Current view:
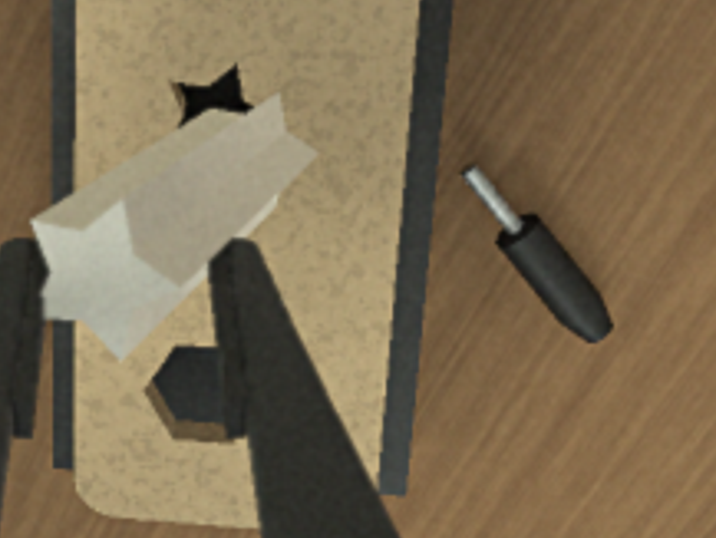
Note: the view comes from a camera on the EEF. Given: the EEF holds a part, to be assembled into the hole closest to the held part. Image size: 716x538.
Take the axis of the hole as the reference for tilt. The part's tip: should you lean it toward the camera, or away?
toward

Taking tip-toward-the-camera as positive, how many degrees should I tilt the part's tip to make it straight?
6.7 degrees

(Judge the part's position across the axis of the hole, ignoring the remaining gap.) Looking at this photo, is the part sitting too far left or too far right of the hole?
It's sitting too far right.

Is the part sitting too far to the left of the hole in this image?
No

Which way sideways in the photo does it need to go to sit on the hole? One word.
left

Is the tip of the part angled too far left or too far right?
Too far right

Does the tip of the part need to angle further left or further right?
Further left

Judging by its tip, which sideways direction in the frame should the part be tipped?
Left

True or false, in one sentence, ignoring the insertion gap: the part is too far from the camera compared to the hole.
False, it is not too far from the camera.
